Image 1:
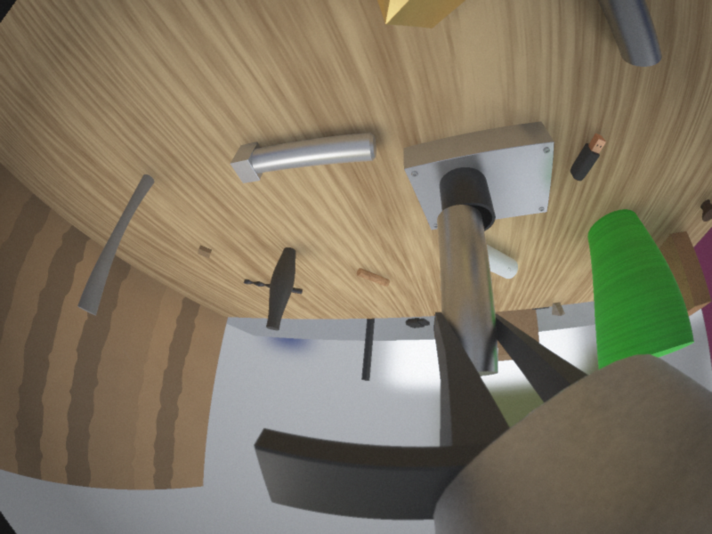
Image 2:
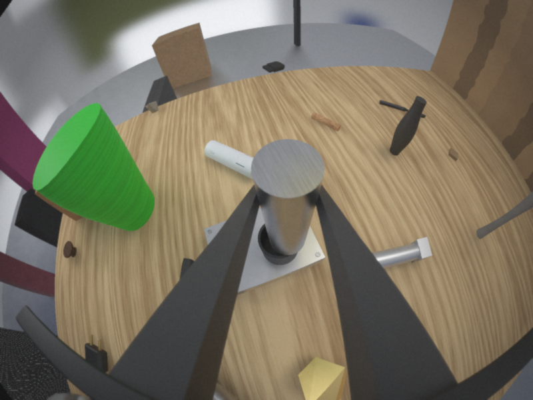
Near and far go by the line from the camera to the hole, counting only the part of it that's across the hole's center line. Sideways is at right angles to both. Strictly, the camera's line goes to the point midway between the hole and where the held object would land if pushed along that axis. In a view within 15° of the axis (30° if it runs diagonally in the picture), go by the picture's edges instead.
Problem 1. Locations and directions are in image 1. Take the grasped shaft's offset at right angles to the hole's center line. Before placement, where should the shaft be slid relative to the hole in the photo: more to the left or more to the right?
It should be slid more to the right.
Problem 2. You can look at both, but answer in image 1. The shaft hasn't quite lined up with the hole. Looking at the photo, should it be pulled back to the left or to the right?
It should be pulled back to the right.
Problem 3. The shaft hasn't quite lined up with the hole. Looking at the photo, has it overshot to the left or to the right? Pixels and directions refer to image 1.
It has overshot to the left.
